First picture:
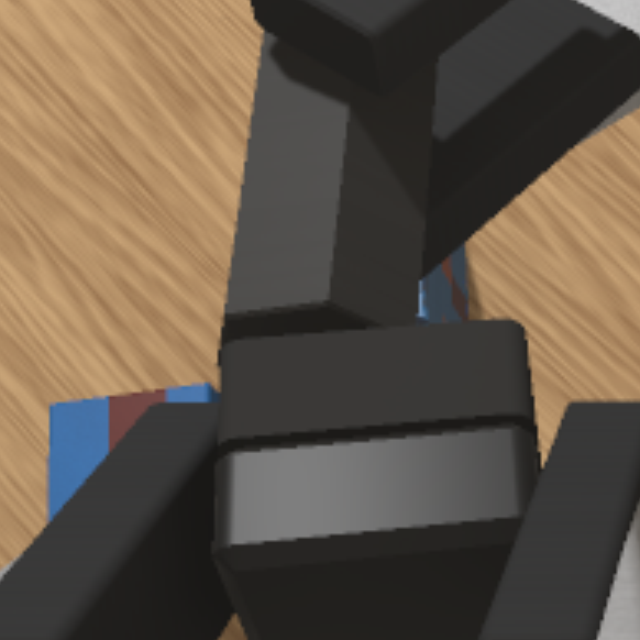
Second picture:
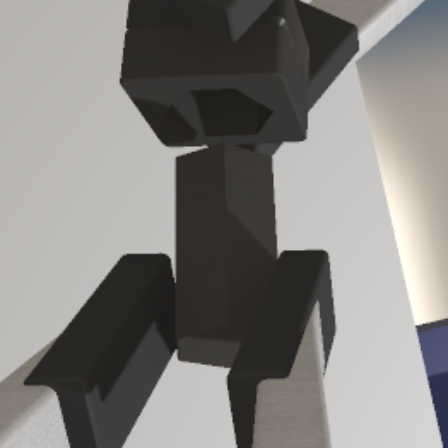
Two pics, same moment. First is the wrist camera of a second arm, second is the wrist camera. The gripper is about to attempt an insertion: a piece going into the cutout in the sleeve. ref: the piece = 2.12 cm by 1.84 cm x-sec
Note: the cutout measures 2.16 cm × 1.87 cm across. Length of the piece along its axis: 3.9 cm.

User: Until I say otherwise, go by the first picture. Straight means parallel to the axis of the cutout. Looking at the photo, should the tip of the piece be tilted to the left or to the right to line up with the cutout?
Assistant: To the right.

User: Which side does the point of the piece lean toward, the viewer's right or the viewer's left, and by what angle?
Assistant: The viewer's left, 5°

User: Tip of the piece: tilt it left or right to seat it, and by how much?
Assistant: Right by 5°

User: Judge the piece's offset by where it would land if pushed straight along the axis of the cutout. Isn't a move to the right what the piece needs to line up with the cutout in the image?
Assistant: Yes

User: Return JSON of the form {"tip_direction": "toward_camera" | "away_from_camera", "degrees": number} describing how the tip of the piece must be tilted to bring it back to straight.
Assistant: {"tip_direction": "toward_camera", "degrees": 7}

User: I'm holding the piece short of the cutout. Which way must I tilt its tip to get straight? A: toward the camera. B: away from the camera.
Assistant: A
